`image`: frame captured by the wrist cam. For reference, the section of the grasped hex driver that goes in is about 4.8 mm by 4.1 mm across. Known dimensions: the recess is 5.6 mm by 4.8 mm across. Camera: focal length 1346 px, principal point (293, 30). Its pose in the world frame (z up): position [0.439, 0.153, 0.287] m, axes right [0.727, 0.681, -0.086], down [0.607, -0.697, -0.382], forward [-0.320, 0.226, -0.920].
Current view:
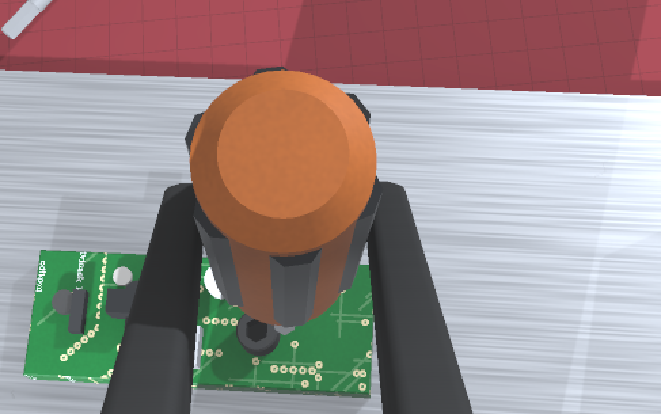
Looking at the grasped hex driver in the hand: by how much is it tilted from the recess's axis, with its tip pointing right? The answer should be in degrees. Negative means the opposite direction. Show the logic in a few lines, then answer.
Tip at (284, 323)
50 mm back along its center line: (284, 288)
If it were straight, that would be at (257, 270)
The difference has a component of 26.7 px right
At about 5.83 px/mm, that's 26.7 / 5.83 = 4.6 mm
Its top leans asin(4.6 / 50) = 5° that way, so its tip points left
Final answer: -5
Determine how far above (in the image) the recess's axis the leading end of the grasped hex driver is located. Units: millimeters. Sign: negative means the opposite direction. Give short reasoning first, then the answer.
Tip at (284, 323), recess at (256, 329)
Gap along the axis ≈ 26.0 mm
Pushed straight in, it lands at (295, 345)
Its miss has a component of 15.7 px toward the bottom of the picture
Scale that way ≈ 4.52 px/mm
Offset = 15.7 / 4.52 = 3.5 mm
Final answer: -3.5
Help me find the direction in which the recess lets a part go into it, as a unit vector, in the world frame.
[0.00, 0.00, -1.00]
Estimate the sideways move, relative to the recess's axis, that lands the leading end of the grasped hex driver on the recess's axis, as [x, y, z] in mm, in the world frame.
[-8.8, -3.5, 0.0]
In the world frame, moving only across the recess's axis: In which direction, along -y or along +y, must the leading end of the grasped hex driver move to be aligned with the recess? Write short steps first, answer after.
Move right ≈ -8.8 mm, along [0.73, 0.68, 0.00]
Move toward the bottom of the picture ≈ -3.5 mm, along [0.68, -0.73, 0.00]
y: -8.8 × 0.68 + -3.5 × -0.73 = -3.4 mm
Final answer: -y
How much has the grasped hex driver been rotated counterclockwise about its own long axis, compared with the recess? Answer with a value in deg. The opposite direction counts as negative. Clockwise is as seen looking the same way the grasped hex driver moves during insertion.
4
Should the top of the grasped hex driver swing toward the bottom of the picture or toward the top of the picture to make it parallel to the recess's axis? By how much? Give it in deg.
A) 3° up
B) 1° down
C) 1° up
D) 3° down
A
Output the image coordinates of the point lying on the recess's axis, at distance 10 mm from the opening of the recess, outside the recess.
(251, 321)
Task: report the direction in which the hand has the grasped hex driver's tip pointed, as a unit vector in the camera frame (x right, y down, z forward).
[-0.01, 0.33, 0.95]
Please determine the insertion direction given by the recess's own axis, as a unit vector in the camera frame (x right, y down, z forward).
[0.09, 0.38, 0.92]
